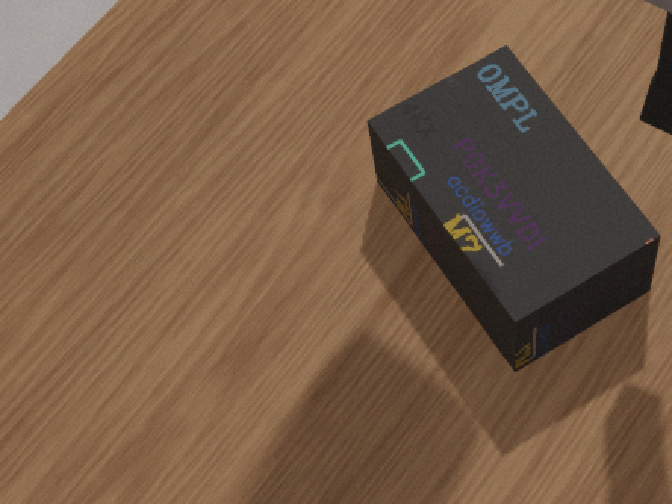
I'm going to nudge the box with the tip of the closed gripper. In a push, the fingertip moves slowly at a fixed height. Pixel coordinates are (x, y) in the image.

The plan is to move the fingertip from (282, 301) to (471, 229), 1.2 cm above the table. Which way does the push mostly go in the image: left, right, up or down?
right

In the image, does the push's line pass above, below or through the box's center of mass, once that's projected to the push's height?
Through it

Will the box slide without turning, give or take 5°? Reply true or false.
true
